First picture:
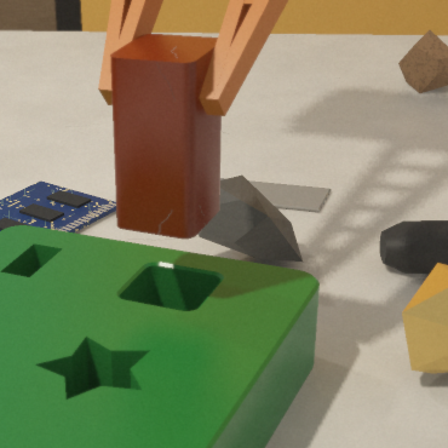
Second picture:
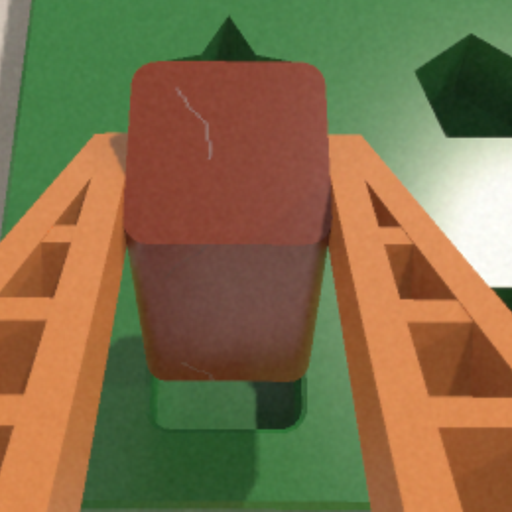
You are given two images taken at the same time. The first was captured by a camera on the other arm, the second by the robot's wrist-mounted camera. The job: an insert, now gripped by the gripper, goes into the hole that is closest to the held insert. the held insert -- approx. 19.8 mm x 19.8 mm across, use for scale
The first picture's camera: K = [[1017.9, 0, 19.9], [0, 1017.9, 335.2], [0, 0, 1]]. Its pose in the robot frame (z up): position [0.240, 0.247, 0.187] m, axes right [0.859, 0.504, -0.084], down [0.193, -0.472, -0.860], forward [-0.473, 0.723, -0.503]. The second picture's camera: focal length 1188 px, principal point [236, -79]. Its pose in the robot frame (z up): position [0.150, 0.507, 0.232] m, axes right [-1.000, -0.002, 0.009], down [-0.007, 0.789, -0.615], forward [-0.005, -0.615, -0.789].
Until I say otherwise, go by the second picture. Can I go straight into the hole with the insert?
Yes. It's lined up and straight, so guide it straight in.
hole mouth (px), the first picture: [170, 285]
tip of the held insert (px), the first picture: [168, 217]
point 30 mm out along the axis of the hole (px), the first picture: [169, 171]
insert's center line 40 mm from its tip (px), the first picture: [167, 49]
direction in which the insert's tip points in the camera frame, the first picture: [0.08, 0.86, 0.51]
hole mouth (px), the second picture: [226, 349]
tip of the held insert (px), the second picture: [228, 300]
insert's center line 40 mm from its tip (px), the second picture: [227, 150]
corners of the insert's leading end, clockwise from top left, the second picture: [152, 224], [305, 225], [310, 381], [145, 381]
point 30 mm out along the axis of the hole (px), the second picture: [226, 264]
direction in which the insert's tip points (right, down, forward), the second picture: [0.00, 0.62, 0.79]
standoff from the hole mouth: 18.4 mm
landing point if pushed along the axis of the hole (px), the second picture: [228, 348]
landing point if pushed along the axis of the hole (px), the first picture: [169, 285]
